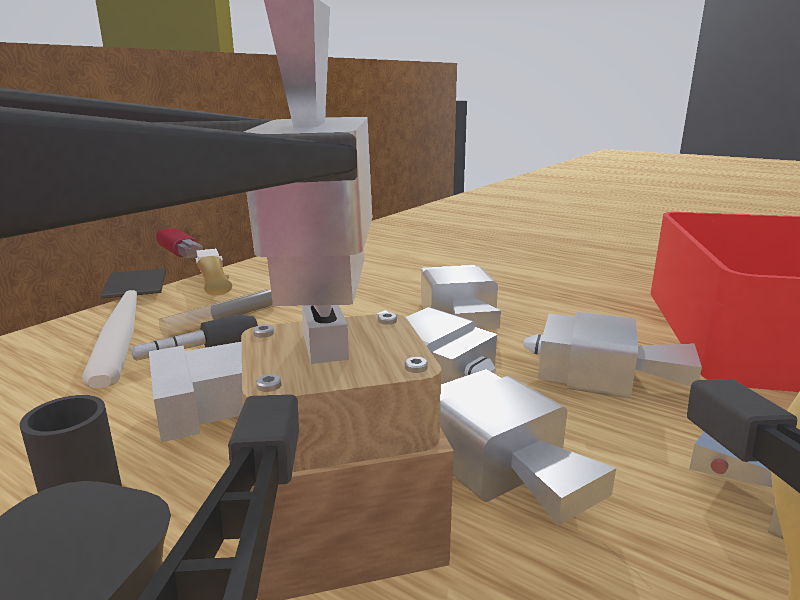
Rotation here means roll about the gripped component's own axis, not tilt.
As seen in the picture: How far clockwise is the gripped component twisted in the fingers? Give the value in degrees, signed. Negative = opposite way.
+16

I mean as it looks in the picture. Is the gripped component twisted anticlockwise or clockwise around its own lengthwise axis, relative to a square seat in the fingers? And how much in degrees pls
16° clockwise

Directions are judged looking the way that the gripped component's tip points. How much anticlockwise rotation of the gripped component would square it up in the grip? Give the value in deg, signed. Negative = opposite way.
+16
